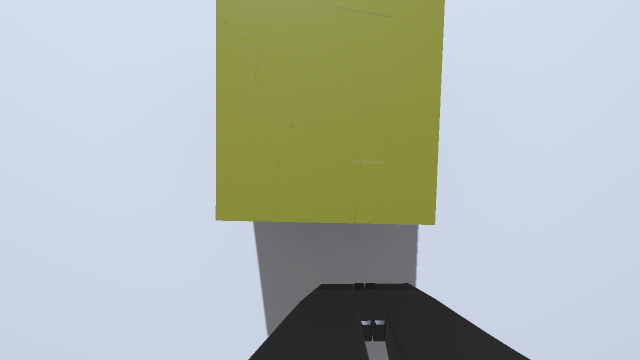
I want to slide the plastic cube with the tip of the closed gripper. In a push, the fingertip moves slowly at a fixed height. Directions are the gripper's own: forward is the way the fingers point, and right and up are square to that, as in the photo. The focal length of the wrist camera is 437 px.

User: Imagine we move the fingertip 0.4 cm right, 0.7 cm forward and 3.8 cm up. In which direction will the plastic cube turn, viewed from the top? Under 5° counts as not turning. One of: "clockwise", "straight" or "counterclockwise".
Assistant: counterclockwise
